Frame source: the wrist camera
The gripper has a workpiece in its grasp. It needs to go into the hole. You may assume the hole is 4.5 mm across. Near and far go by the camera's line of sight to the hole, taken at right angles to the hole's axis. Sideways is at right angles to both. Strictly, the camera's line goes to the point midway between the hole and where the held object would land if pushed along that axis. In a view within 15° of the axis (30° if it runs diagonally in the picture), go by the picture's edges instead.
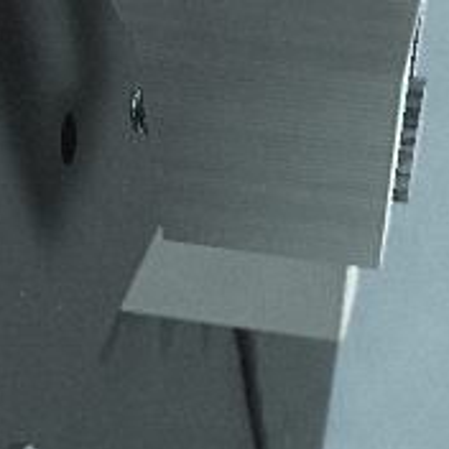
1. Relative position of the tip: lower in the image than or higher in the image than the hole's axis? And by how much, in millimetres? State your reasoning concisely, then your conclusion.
Tip at (136, 108), hole at (68, 139)
Gap along the axis ≈ 7.0 mm
Pushed straight in, it lands at (56, 98)
Its miss has a component of 39.2 px toward the top of the picture
Scale that way ≈ 12.44 px/mm
Offset = 39.2 / 12.44 = 3.2 mm
So: Higher, 3.2 mm

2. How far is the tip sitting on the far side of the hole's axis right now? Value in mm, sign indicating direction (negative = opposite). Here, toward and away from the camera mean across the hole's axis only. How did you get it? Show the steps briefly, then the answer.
Tip at (136, 108), hole at (68, 139)
Gap along the axis ≈ 7.0 mm
Pushed straight in, it lands at (56, 98)
Its miss has a component of 13.9 px to the near side
Scale that way ≈ 3.59 px/mm
Offset = 13.9 / 3.59 = 3.9 mm
So: -3.9

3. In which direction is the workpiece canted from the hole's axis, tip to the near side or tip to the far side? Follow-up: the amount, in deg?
Far side, 1°

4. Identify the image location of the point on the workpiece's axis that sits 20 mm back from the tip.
(370, 136)

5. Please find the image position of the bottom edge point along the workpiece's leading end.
(134, 133)

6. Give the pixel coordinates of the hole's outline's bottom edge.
(67, 166)

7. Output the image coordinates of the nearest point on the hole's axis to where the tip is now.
(144, 149)

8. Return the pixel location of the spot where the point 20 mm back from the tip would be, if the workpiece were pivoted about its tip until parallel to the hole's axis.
(370, 137)
